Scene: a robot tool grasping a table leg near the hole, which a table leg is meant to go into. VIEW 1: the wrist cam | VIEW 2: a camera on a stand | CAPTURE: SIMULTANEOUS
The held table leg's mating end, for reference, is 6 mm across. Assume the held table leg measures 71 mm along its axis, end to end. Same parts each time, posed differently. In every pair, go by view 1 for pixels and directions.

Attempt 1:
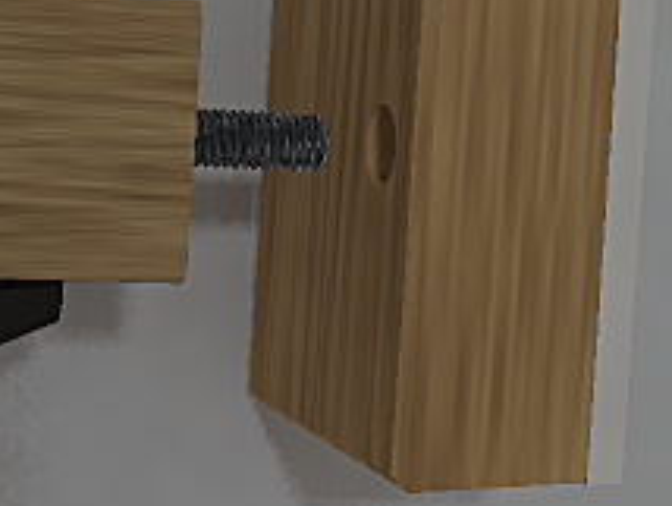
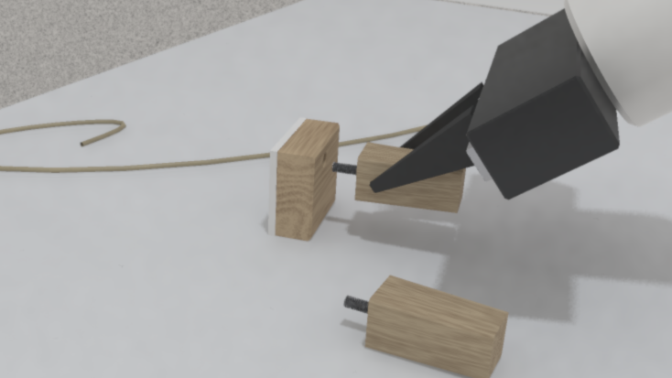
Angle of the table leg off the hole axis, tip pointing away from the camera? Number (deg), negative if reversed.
0
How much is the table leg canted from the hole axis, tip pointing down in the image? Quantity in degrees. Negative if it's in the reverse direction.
0
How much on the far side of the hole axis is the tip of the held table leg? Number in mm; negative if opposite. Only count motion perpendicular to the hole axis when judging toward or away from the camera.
4
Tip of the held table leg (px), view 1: (321, 143)
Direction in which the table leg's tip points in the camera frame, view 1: [0.85, 0.04, 0.52]
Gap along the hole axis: 5 mm

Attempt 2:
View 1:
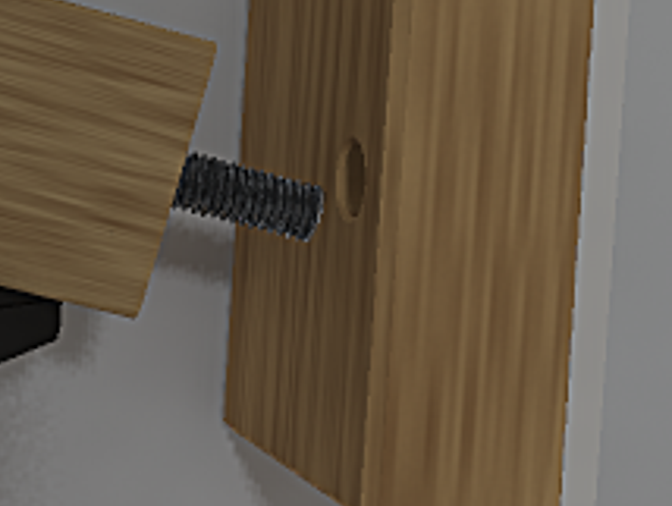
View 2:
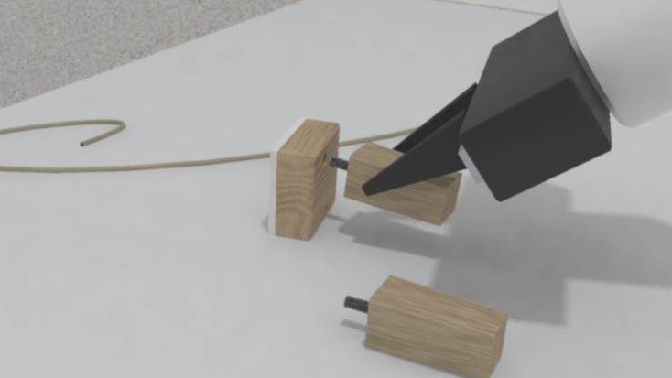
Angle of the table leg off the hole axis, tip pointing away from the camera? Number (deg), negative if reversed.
-4
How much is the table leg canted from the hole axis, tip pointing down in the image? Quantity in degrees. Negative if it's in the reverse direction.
13
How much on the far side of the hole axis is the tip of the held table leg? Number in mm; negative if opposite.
2
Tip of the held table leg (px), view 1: (314, 214)
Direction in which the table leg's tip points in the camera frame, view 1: [0.85, 0.27, 0.45]
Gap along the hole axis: 3 mm

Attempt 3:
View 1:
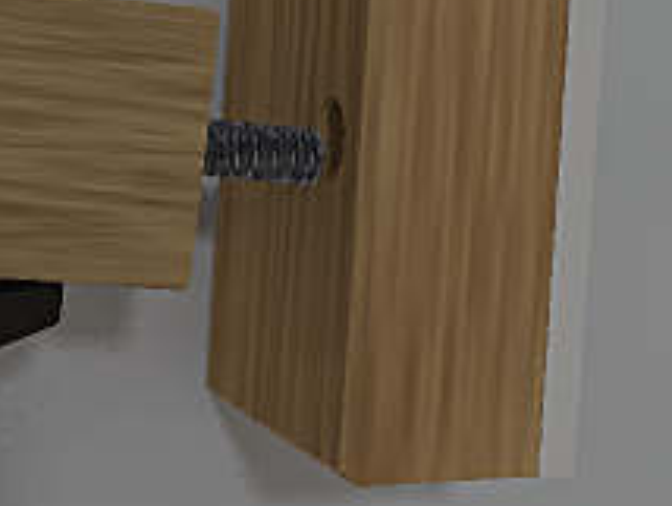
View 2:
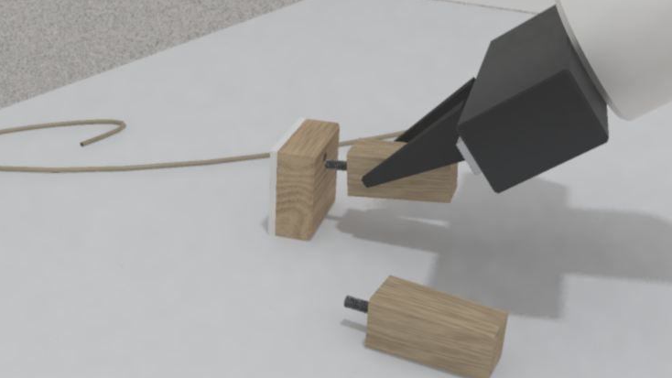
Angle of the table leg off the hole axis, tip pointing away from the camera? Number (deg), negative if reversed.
5
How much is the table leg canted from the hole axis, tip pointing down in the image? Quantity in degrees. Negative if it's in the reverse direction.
3
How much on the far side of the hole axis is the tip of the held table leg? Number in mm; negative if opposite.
3
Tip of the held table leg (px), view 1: (314, 157)
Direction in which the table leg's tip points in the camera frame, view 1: [0.80, 0.09, 0.59]
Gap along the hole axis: 0 mm
